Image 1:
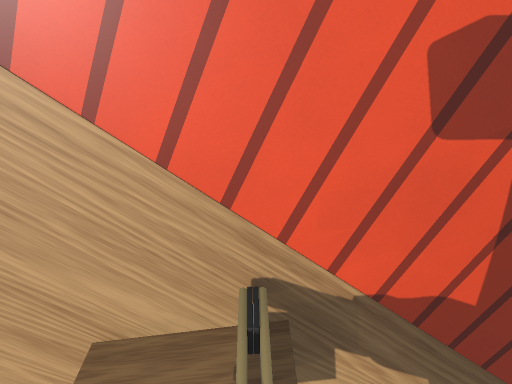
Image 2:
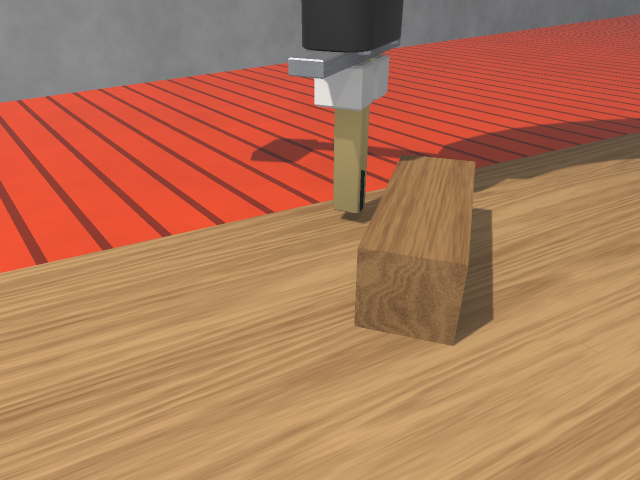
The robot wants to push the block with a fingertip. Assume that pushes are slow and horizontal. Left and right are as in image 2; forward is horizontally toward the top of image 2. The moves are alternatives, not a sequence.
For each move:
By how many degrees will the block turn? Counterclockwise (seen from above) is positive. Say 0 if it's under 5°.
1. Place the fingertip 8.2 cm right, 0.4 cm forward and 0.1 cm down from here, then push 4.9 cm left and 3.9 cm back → 19
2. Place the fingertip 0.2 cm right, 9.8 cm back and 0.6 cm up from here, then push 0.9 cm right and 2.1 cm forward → 0
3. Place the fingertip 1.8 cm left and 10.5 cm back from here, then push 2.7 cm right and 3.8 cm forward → 0
